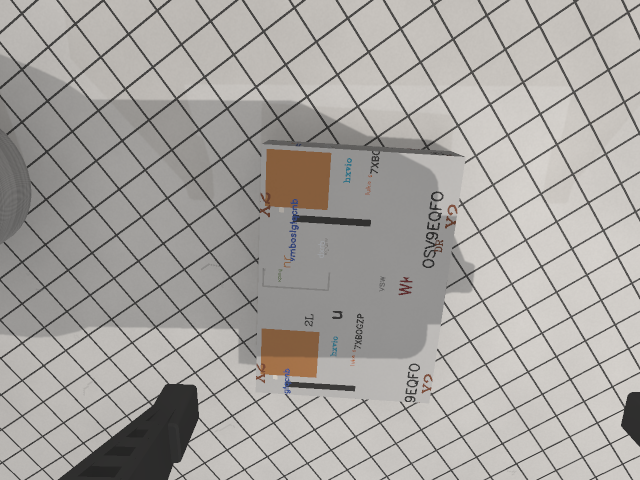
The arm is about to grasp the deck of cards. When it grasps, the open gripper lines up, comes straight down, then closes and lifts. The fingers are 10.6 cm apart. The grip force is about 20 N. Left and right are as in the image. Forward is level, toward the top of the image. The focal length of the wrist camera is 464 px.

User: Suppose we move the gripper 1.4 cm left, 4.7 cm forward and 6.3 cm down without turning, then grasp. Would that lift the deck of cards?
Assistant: Yes
